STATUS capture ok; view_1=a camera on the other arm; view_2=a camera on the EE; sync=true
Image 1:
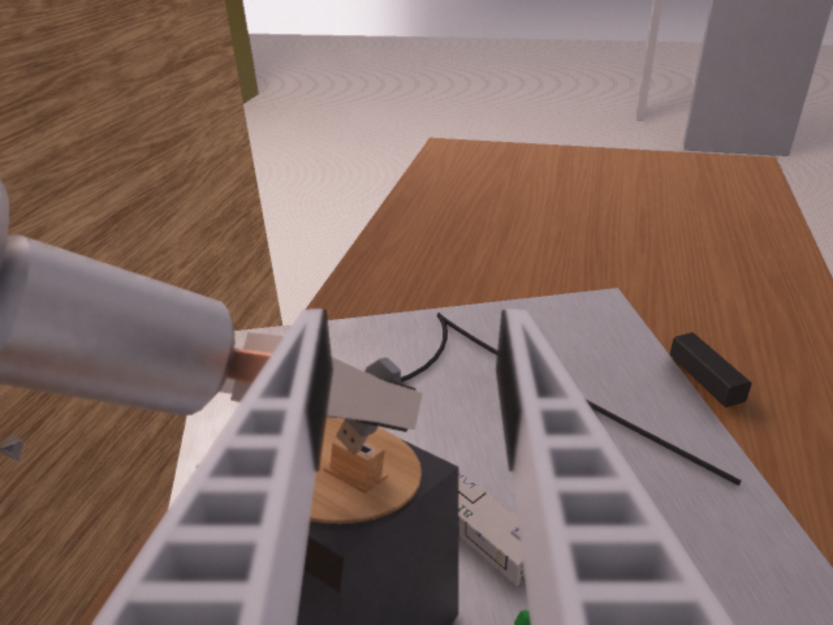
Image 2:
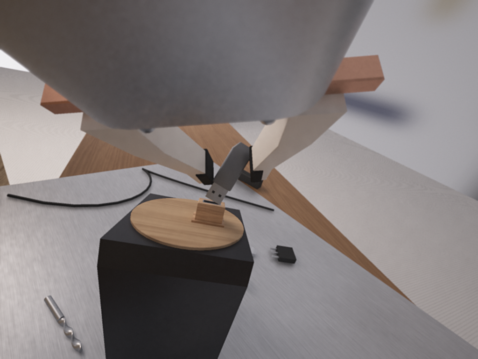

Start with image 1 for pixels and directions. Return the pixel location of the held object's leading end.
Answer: (347, 444)
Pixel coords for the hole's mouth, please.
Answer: (358, 446)
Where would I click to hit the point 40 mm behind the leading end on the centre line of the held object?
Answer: (384, 374)
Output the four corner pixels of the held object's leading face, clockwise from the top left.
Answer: (335, 436), (342, 433), (359, 452), (352, 455)
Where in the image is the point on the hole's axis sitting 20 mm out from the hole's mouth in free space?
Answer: (363, 406)
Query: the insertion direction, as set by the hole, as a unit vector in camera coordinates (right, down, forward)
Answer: [-0.13, 0.93, 0.35]
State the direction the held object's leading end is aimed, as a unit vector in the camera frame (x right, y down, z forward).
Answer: [-0.43, 0.80, 0.43]
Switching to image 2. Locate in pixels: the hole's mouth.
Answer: (211, 202)
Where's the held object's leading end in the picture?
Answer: (212, 200)
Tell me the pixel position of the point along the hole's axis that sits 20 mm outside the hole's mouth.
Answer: (217, 177)
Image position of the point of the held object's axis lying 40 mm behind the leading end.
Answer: (242, 151)
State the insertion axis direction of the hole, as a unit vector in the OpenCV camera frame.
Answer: [-0.22, 0.96, 0.19]
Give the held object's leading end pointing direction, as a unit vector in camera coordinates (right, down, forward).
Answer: [-0.52, 0.85, 0.06]
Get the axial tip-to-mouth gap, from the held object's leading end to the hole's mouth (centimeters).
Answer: 0.46 cm
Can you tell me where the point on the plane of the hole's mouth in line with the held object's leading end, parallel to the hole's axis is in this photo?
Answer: (211, 206)
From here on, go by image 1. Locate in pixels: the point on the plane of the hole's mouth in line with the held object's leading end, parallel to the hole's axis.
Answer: (346, 453)
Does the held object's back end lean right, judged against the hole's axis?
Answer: Yes
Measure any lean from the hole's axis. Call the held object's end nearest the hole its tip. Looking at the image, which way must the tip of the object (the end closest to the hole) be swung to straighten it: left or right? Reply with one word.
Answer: right
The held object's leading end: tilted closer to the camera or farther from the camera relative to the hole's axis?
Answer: Farther
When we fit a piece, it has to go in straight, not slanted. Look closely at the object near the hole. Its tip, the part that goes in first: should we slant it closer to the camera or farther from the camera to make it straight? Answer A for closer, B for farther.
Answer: A
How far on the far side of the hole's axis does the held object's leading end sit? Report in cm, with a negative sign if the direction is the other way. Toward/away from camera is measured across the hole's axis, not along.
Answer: -0.66
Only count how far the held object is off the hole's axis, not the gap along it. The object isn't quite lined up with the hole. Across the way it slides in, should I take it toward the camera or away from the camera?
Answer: away
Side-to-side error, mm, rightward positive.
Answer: -5.0 mm
